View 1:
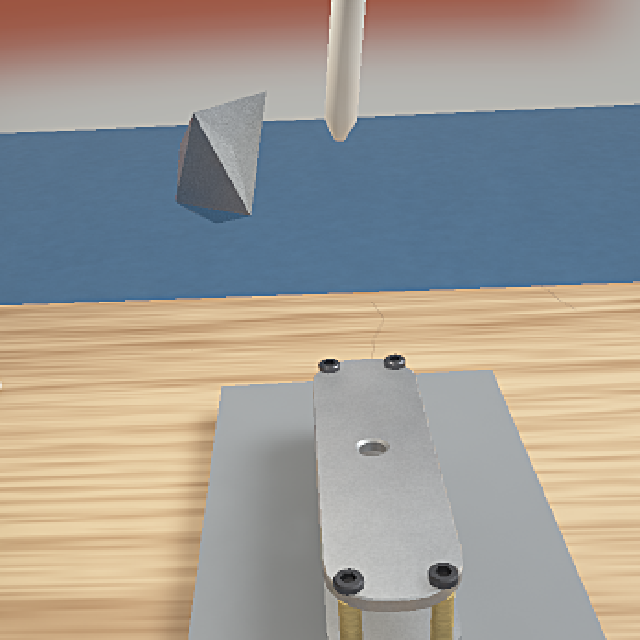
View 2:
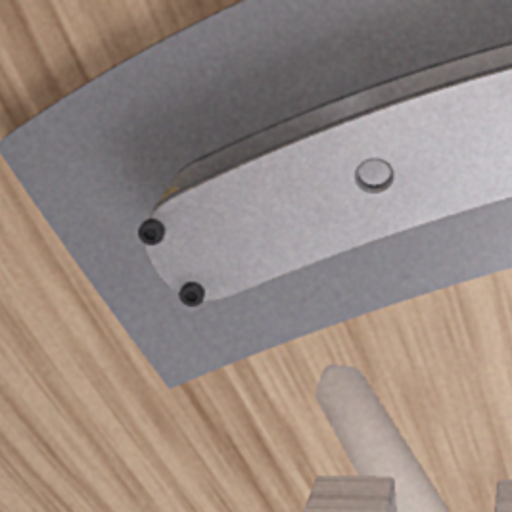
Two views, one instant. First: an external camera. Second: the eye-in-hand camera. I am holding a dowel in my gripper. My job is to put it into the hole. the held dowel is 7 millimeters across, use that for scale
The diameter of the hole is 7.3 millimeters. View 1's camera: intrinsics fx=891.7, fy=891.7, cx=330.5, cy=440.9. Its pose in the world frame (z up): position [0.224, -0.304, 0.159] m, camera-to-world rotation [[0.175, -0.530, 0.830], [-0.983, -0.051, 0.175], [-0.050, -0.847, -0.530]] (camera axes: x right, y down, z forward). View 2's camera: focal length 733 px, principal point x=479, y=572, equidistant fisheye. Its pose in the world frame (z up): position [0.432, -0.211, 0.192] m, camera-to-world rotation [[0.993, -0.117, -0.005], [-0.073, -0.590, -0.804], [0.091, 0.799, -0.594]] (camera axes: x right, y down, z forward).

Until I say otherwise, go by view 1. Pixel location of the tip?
x=339, y=139
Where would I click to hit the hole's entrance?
x=372, y=447
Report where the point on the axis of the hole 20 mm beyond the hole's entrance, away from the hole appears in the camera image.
x=370, y=379
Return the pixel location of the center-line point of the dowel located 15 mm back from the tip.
x=344, y=64
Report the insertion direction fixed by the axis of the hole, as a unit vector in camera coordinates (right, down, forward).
[0.05, 0.85, 0.53]
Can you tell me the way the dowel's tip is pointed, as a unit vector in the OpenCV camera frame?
[-0.07, 0.98, 0.19]
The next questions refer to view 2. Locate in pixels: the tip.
x=330, y=370
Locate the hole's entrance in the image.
x=374, y=176
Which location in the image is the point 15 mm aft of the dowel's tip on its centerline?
x=370, y=438
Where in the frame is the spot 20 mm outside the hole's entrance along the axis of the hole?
x=371, y=212
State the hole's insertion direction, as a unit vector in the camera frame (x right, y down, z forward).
[-0.09, -0.80, 0.59]
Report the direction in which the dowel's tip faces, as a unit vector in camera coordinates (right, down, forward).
[-0.45, -0.73, 0.51]
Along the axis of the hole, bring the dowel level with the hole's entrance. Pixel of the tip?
x=355, y=160
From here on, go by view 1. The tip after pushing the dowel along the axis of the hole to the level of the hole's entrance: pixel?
x=352, y=453
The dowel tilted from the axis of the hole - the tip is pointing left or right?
left
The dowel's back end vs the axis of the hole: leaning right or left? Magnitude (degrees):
6° right
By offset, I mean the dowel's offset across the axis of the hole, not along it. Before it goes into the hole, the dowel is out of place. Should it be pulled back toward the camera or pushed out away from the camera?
Pushed out
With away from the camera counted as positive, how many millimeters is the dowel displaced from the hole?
-2.8 mm
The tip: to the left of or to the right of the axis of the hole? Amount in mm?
5.1 mm left
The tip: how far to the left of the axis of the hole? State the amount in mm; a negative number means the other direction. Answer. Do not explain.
5.1
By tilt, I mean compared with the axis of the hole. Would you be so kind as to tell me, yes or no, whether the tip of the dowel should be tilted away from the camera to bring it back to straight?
Yes
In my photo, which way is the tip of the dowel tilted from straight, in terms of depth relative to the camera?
Toward the camera
